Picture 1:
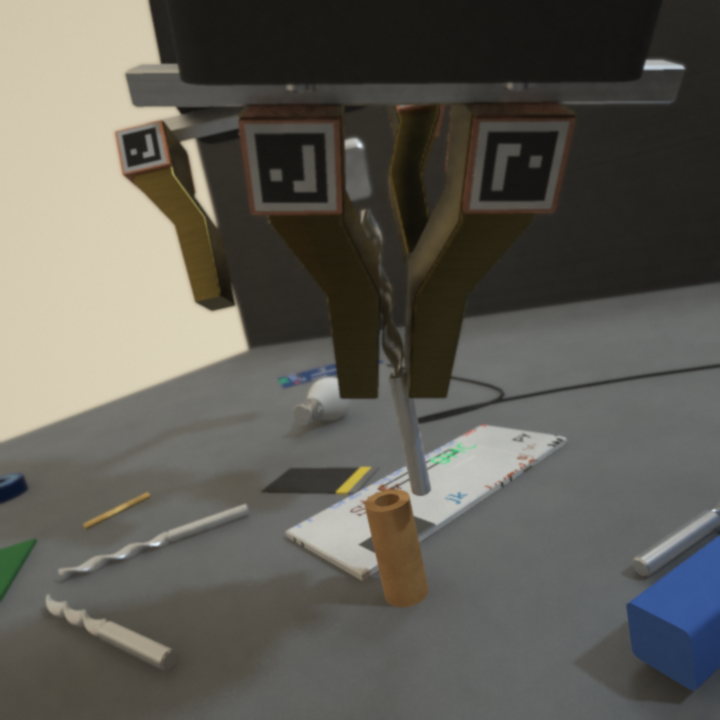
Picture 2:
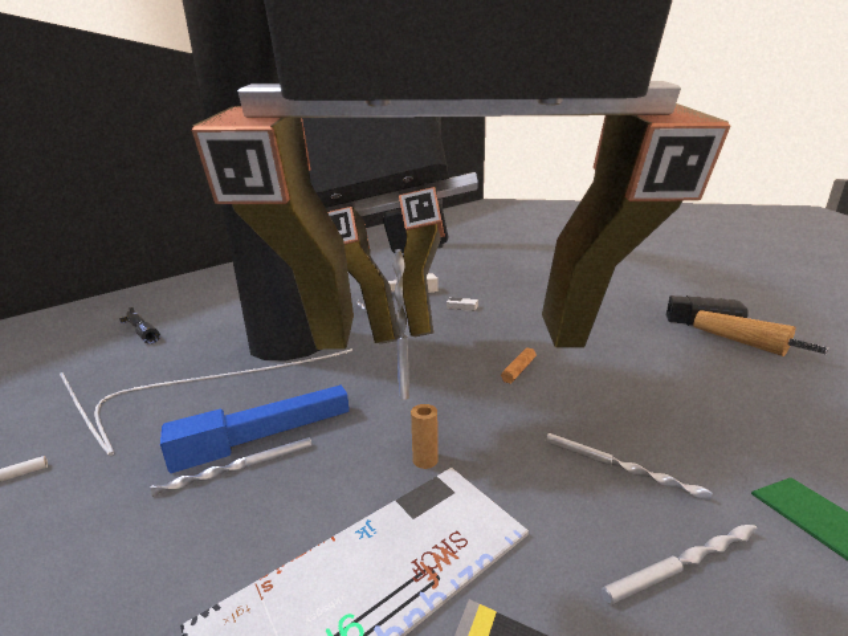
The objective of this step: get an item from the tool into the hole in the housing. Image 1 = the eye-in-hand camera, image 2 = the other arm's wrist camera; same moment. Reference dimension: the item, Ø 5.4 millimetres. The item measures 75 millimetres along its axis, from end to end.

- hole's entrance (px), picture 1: (386, 500)
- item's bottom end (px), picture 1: (421, 492)
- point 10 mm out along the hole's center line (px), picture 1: (379, 467)
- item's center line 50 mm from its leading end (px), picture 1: (385, 312)
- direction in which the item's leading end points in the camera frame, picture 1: [0.20, 0.96, 0.20]
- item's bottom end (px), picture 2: (404, 397)
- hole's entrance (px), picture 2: (424, 411)
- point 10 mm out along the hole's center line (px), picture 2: (423, 393)
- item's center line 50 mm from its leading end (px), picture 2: (400, 304)
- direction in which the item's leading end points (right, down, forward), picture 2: [0.02, 0.94, 0.33]
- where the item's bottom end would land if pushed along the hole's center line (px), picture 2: (404, 403)
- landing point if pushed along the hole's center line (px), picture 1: (424, 504)

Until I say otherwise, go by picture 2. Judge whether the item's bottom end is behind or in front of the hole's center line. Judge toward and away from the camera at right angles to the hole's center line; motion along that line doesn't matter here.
behind

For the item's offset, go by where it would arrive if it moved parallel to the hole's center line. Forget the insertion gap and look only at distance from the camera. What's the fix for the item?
Move it toward the camera.

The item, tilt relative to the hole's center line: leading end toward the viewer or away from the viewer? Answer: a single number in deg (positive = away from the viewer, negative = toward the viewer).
-2

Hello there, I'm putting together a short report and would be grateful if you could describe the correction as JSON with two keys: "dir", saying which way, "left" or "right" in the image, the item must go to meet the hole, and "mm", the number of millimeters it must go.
{"dir": "right", "mm": 10}

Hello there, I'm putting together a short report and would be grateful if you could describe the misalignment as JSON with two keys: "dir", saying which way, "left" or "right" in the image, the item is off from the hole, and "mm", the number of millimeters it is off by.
{"dir": "left", "mm": 10}

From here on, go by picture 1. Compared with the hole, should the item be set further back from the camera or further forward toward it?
Further back
